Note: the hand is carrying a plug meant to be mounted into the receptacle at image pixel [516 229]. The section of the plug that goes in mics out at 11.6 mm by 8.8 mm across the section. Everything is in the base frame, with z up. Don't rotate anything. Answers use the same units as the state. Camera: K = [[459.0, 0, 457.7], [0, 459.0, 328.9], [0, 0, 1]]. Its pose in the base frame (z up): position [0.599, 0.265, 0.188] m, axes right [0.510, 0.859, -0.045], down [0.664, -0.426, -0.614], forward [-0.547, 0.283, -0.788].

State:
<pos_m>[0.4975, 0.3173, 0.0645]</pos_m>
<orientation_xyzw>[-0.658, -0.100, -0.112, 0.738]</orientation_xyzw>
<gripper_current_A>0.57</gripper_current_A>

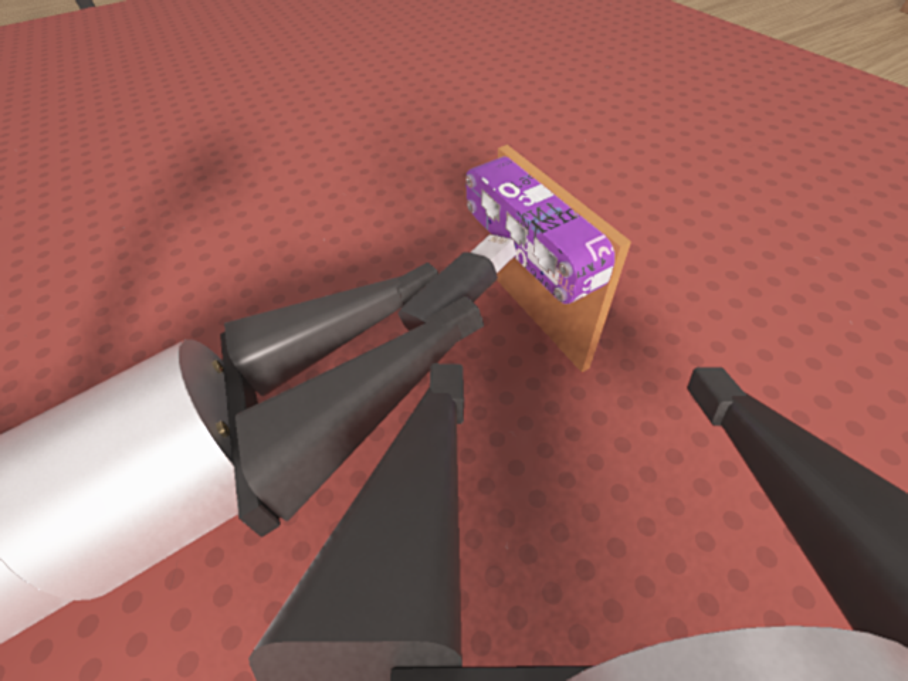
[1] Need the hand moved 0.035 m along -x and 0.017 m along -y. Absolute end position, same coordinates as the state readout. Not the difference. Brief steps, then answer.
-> Now at [0.4975, 0.3173, 0.0645]
Move by [-0.0350, -0.0170, 0.0000]
x: 0.4975 - 0.0350 = 0.4625
y: 0.3173 - 0.0170 = 0.3003
z: 0.0645 + 0.0000 = 0.0645
Answer: [0.4625, 0.3003, 0.0645]
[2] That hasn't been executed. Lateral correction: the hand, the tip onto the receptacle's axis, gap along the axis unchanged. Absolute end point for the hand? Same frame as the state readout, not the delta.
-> [0.4991, 0.3173, 0.0707]
